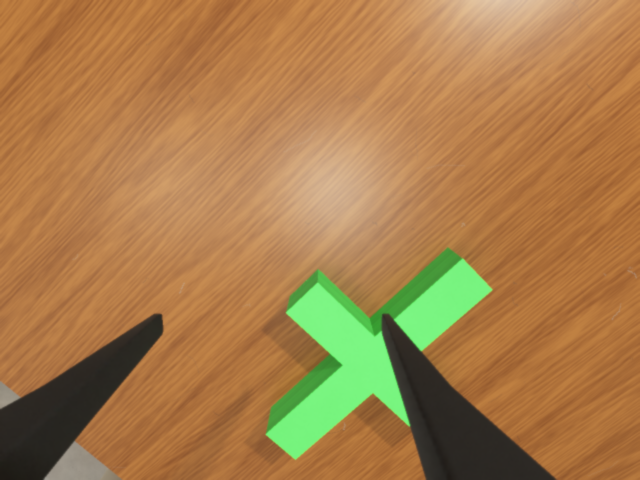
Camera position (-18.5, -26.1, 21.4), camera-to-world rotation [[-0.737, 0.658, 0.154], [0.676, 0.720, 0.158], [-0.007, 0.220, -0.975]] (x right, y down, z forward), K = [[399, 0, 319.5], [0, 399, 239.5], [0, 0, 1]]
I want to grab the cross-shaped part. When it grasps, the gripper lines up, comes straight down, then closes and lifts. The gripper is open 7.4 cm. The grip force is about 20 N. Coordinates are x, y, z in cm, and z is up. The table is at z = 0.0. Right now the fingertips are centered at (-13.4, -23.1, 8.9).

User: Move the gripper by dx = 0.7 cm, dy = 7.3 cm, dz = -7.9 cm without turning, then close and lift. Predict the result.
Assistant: It's held firmly, and lifts cleanly.

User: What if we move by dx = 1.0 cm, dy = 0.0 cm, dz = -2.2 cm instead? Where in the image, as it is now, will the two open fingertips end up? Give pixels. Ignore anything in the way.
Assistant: (166, 315) and (353, 316)

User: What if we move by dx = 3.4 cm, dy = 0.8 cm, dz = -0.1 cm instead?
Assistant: (115, 395) and (322, 395)

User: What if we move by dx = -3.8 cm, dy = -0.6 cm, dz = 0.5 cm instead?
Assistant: (225, 239) and (465, 239)

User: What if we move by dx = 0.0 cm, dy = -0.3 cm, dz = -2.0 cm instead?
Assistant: (177, 294) and (368, 294)

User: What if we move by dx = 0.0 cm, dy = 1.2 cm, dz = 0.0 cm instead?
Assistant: (188, 346) and (403, 346)

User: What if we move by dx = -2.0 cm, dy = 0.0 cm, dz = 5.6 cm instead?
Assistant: (120, 380) and (504, 380)

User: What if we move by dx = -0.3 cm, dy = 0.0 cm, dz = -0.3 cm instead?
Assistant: (171, 314) and (386, 314)
